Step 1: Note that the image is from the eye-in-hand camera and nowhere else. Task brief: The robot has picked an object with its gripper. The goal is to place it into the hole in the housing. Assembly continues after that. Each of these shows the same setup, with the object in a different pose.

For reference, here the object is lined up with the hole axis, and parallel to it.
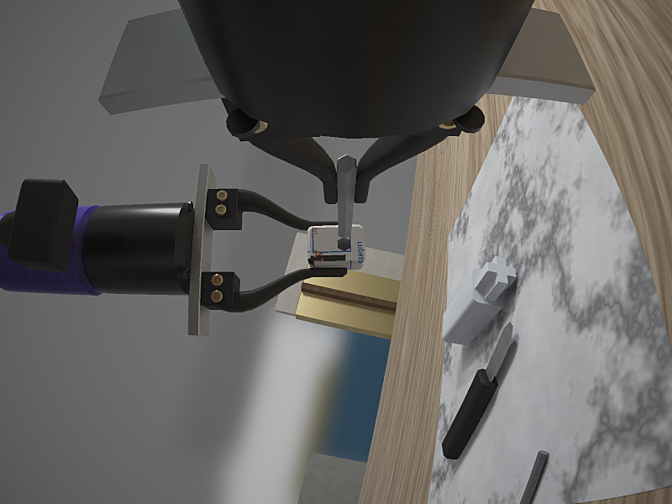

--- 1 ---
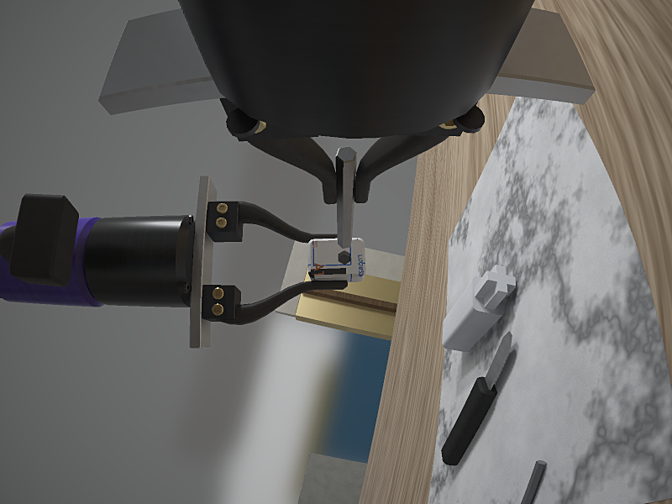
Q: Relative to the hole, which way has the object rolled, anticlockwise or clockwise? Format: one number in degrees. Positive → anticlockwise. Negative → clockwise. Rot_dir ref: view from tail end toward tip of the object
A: -18
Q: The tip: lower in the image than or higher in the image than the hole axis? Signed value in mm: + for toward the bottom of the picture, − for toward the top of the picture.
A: -1
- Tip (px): (344, 242)

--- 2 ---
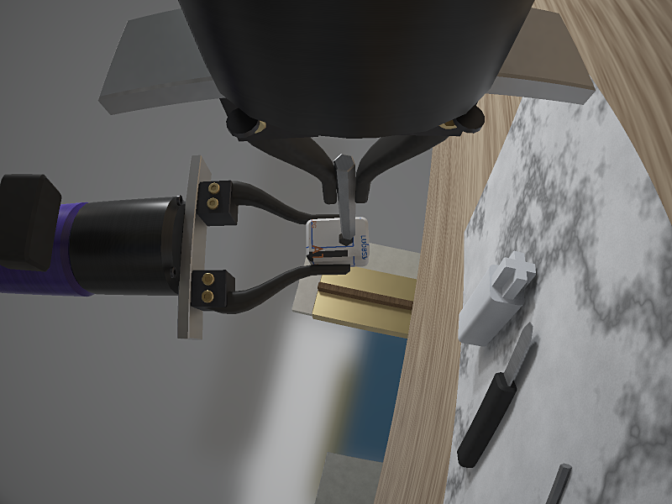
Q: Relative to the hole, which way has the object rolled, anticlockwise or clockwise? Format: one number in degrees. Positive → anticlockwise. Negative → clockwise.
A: 14
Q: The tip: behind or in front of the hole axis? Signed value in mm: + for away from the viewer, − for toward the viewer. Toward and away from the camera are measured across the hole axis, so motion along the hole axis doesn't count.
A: 2
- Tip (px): (348, 233)

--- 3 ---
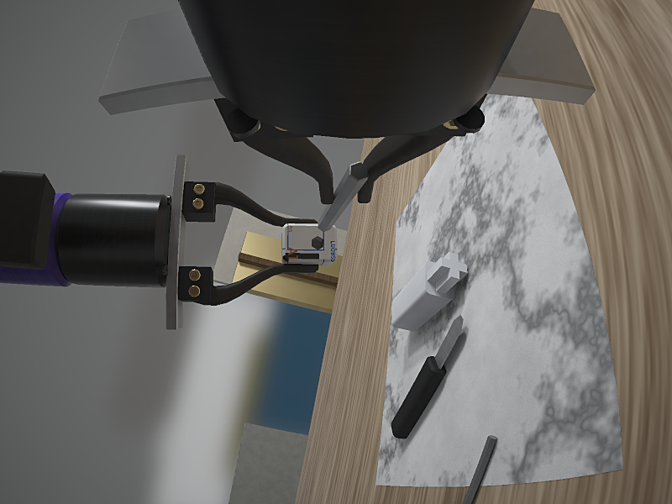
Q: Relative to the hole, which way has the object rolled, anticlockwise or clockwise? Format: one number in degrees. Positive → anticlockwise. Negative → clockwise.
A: -6
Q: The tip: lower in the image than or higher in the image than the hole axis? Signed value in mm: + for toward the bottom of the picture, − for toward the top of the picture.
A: -2
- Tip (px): (324, 225)

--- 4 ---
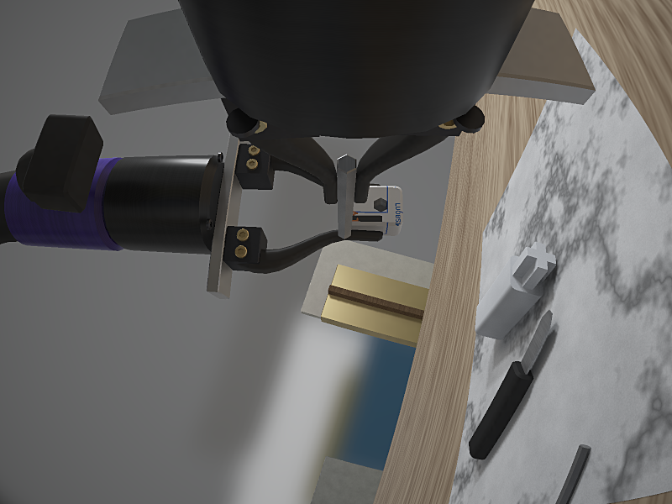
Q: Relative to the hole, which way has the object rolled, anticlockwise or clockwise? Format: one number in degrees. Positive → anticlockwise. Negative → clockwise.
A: 2
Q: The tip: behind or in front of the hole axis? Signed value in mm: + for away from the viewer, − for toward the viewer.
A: -14
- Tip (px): (344, 232)

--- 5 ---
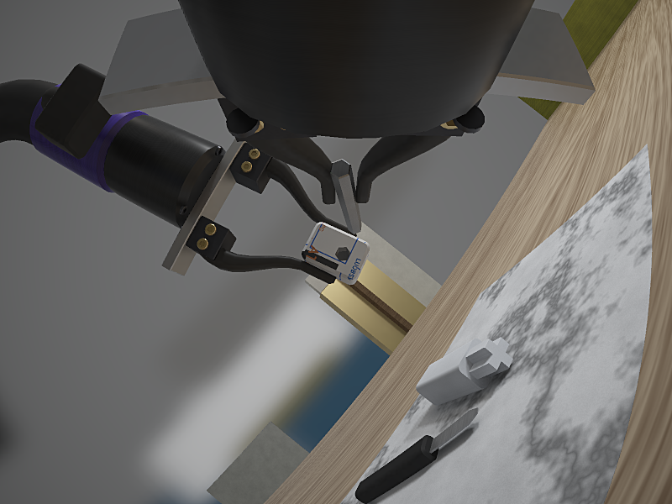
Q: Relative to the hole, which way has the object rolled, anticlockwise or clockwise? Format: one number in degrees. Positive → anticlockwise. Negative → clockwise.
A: 16
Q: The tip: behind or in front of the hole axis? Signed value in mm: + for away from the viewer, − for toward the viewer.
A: 10
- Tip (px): (355, 227)

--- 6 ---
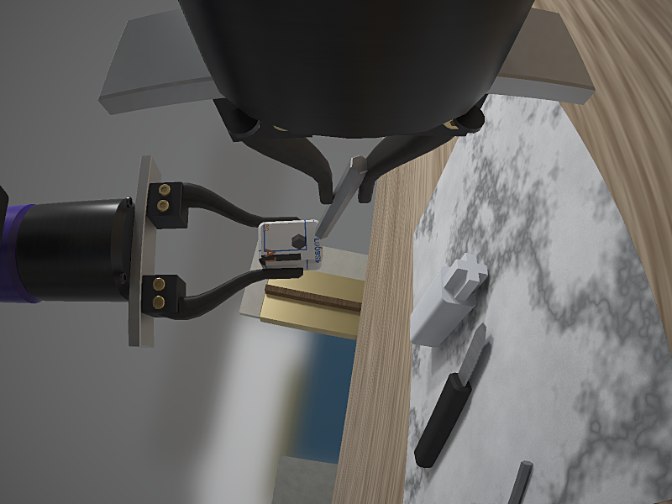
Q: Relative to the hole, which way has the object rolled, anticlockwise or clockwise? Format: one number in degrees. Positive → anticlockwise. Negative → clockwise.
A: -9
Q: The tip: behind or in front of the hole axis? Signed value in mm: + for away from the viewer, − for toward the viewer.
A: 4
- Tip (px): (321, 232)

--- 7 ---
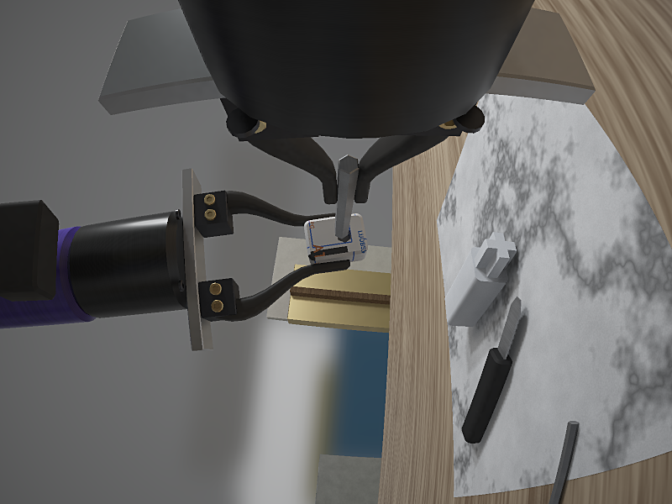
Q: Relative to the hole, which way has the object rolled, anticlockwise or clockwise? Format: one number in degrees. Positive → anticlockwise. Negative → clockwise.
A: -4
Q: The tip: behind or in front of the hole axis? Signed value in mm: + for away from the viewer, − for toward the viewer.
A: -2
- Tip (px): (341, 232)
